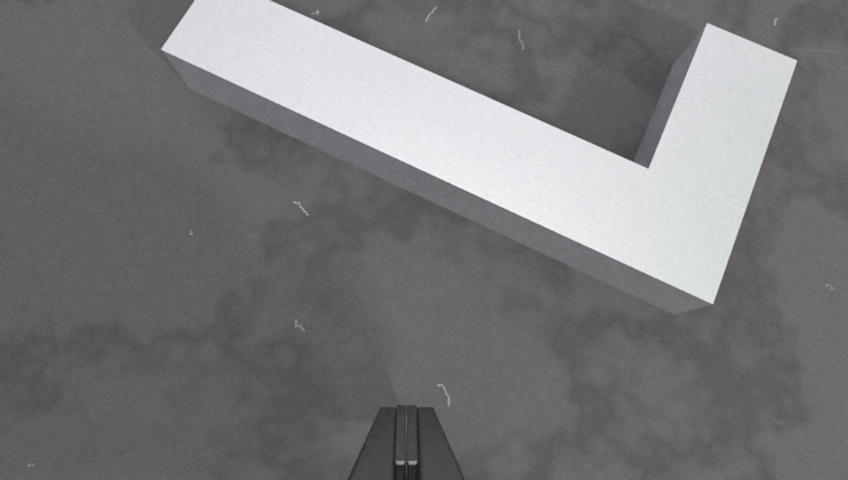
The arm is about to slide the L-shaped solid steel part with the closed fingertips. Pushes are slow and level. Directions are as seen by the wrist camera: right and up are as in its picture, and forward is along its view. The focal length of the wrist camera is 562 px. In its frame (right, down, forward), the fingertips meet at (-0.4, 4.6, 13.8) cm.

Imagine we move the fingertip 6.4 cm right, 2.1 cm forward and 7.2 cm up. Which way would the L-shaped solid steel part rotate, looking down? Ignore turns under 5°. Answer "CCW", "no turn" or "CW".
CCW
